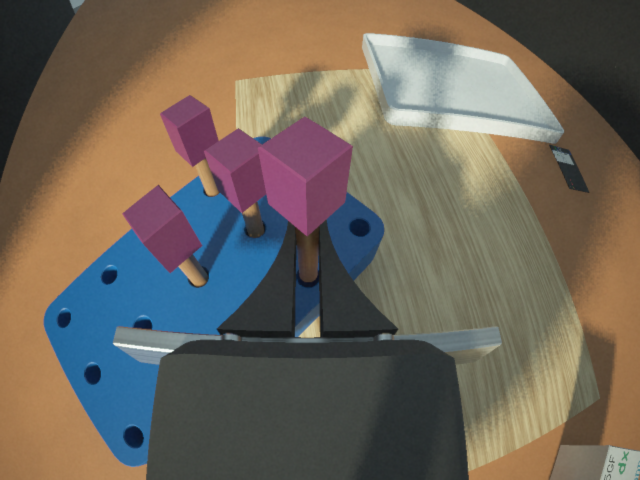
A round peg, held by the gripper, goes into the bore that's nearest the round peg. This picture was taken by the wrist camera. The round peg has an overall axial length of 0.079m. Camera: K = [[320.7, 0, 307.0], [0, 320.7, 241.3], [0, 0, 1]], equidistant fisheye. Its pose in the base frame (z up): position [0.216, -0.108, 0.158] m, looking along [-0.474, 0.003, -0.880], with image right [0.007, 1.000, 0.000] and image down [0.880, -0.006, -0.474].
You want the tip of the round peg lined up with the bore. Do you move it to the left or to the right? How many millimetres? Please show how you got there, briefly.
Tip at [308, 274], bore at [308, 276]
Gap along the axis ≈ 0.2 mm
Pushed straight in, it lands at [308, 274]
Its miss has a component of 0.0 px to the right
Scale that way ≈ 2.25 px/mm
Offset = 0.0 / 2.25 = 0.0 mm
So: 0.0 mm

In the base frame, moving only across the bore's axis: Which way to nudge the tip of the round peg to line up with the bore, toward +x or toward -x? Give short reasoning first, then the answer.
Move to the right ≈ 0.0 mm, along [0.01, 1.00, 0.00]
Move away from the viewer ≈ -0.9 mm, along [-1.00, 0.01, 0.00]
x: 0.0 × 0.01 + -0.9 × -1.0 = 0.9 mm
So: +x

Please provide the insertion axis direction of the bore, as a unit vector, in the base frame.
[0.00, 0.00, -1.00]

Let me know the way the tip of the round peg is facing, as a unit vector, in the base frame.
[0.00, 0.01, -1.00]

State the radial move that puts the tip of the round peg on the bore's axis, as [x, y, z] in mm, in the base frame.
[0.9, 0.0, 0.0]
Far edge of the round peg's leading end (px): [308, 267]
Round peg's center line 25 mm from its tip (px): [307, 249]
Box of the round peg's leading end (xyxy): [301, 267, 315, 281]
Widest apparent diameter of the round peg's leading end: 14 px
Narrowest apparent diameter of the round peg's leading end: 13 px
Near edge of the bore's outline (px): [308, 287]
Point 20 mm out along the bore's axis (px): [308, 257]
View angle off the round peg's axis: 22°
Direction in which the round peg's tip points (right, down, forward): [0.01, 0.47, 0.88]
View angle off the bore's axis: 22°
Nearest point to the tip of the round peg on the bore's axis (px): [308, 276]
